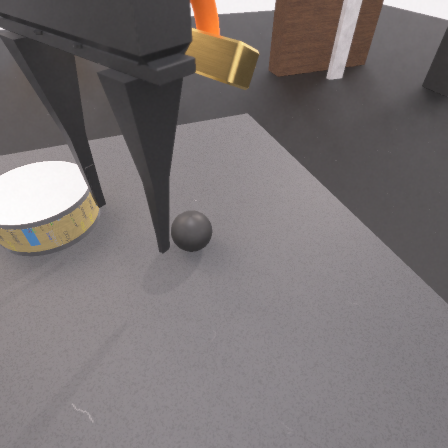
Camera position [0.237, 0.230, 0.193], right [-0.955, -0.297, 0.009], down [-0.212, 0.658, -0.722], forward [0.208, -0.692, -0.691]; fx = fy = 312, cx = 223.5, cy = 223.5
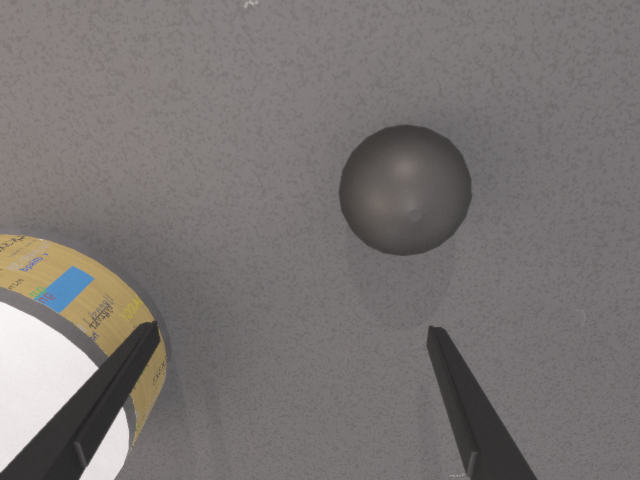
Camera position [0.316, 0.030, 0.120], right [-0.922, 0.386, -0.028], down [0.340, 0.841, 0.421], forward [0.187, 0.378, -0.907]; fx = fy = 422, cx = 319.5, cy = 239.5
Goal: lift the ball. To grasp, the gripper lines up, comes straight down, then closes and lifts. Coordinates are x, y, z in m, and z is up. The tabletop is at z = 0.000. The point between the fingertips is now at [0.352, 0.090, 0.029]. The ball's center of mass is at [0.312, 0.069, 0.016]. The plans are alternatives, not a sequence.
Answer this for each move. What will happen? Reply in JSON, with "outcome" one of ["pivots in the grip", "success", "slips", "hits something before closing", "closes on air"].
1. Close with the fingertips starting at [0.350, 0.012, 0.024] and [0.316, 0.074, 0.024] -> {"outcome": "hits something before closing"}
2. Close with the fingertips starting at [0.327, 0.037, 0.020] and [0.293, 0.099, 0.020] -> {"outcome": "success"}
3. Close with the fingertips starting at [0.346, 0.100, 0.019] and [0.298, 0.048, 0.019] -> {"outcome": "success"}
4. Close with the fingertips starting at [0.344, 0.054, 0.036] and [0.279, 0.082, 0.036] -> {"outcome": "closes on air"}
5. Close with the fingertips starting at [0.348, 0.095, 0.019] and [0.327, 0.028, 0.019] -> {"outcome": "closes on air"}
